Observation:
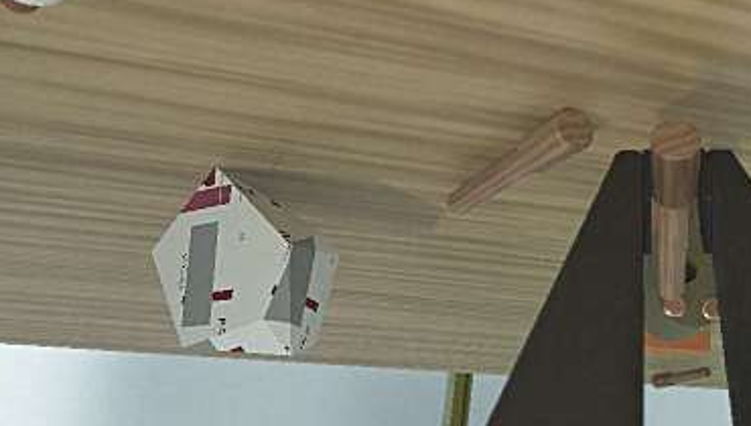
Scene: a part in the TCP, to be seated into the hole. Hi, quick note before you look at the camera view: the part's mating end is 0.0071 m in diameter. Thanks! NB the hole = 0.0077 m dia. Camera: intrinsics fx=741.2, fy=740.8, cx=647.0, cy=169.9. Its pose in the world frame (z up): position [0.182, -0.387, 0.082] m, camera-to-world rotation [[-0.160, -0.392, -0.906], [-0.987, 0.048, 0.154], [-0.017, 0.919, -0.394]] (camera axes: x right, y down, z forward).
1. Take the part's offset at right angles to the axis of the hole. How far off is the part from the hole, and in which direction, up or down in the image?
7 mm down

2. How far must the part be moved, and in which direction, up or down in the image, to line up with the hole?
7 mm up

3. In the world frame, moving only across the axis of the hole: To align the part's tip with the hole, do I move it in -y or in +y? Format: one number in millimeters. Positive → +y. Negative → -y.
-5

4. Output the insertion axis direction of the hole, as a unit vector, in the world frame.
[-0.92, 0.40, 0.00]

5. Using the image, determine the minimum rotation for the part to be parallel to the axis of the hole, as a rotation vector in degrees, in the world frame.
[-6, -13, -15]

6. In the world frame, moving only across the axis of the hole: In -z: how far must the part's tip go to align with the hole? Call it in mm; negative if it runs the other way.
+7

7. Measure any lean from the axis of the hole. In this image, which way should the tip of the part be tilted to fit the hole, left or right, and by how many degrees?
Left, 14 degrees

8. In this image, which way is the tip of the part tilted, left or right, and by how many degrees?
Right, 14 degrees

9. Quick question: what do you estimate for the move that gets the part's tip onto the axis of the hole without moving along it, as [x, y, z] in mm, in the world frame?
[-2.1, -5.0, -7.4]

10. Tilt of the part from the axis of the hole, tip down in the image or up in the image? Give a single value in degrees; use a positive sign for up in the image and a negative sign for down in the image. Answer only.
-14
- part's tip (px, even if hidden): (671, 289)
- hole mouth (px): (684, 269)
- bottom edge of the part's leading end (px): (671, 299)
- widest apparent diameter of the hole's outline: 27 px
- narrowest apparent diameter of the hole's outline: 25 px
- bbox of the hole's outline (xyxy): [672, 256, 697, 282]
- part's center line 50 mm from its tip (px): (674, 181)
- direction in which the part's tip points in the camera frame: [0.01, 0.60, 0.80]
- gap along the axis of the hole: 5 mm
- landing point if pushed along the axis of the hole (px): (666, 293)
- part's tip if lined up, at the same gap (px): (689, 265)
